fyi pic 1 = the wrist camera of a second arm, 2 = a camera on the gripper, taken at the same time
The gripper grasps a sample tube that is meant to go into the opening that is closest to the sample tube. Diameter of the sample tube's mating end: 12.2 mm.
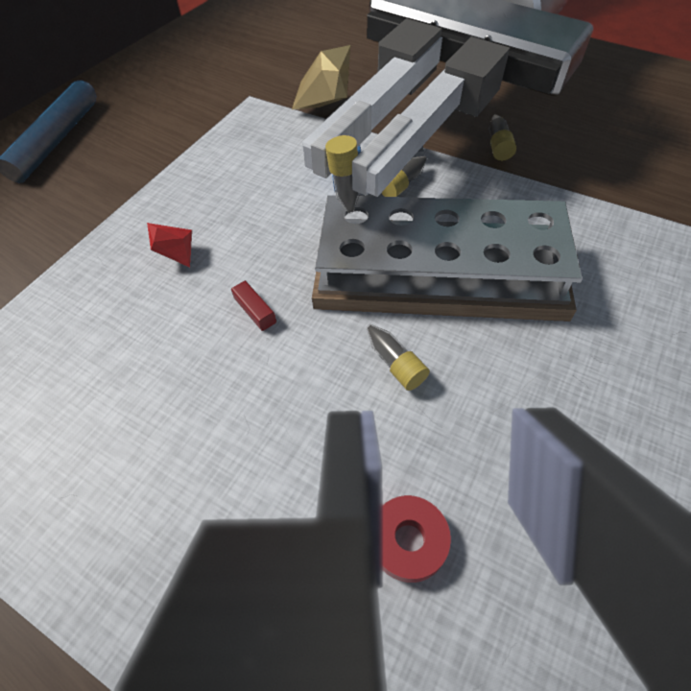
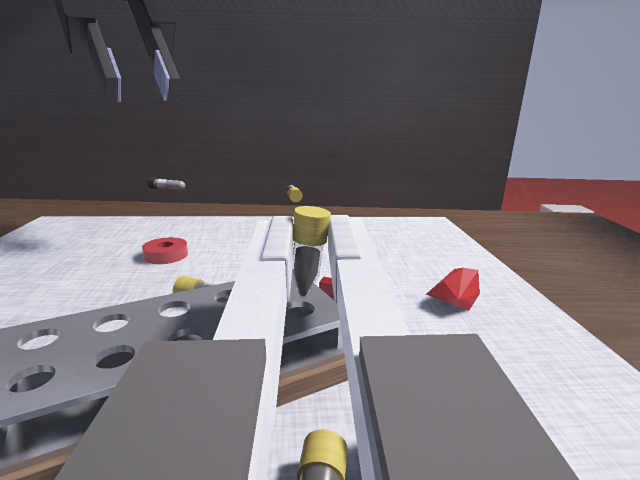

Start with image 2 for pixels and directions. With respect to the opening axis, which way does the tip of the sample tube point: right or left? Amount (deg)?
5° left
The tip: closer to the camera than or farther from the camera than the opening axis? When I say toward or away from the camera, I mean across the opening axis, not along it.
Farther
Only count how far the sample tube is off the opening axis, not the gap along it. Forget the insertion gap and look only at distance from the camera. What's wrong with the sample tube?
Too far from the camera.
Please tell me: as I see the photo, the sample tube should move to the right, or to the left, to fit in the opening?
To the left
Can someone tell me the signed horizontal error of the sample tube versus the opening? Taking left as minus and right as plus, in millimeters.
+1.2 mm
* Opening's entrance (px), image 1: (356, 215)
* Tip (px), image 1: (350, 211)
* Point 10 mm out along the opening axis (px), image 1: (355, 200)
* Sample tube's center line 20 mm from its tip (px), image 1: (346, 179)
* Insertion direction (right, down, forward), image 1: [0.05, 0.56, 0.83]
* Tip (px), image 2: (302, 296)
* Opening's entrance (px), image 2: (299, 308)
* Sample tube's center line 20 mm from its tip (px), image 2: (307, 254)
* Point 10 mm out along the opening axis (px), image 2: (299, 288)
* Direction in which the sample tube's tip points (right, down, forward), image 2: [-0.12, 0.93, 0.35]
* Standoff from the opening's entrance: 4.4 mm
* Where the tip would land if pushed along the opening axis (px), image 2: (302, 304)
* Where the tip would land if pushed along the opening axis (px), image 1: (350, 218)
